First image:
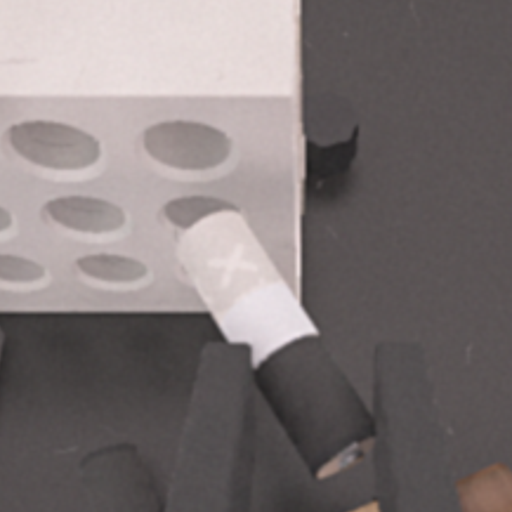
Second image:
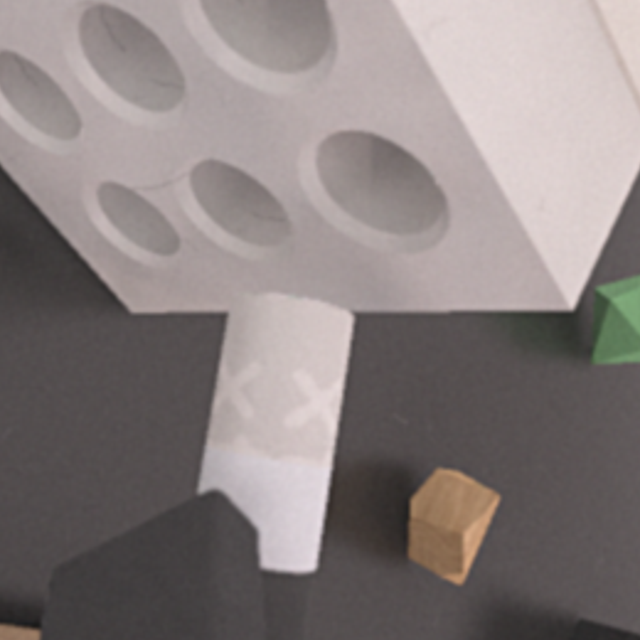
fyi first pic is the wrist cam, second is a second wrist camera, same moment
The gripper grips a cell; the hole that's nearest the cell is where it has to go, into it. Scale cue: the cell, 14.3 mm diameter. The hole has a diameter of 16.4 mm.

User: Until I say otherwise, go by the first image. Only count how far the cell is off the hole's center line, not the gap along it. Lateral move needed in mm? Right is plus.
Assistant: -4.8 mm
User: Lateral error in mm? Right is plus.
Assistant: 4.8 mm
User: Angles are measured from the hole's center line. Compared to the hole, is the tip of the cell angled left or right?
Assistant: Left.
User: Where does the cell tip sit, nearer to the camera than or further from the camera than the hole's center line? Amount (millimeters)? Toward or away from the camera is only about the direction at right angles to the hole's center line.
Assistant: 5.4 mm further
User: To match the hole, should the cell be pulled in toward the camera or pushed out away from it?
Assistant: Pulled in
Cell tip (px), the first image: (208, 235)
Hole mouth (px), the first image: (187, 153)
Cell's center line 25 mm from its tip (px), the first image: (275, 341)
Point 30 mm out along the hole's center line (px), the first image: (178, 298)
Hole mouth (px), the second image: (370, 193)
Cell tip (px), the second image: (292, 304)
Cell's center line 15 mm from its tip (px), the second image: (271, 433)
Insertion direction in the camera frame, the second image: [0.53, -0.71, 0.47]
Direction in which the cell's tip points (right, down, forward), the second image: [0.17, -0.97, 0.15]
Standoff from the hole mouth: 14.0 mm
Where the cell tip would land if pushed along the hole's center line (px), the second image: (348, 222)
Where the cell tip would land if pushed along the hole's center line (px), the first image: (211, 171)
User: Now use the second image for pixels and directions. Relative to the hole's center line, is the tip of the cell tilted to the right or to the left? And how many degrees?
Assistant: 24° left
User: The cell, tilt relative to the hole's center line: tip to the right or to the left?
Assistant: Left
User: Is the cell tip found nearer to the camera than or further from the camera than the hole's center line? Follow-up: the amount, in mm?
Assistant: 7.2 mm further
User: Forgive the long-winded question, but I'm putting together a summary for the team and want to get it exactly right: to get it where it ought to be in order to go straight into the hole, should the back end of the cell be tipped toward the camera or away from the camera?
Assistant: Toward
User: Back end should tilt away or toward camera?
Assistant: toward
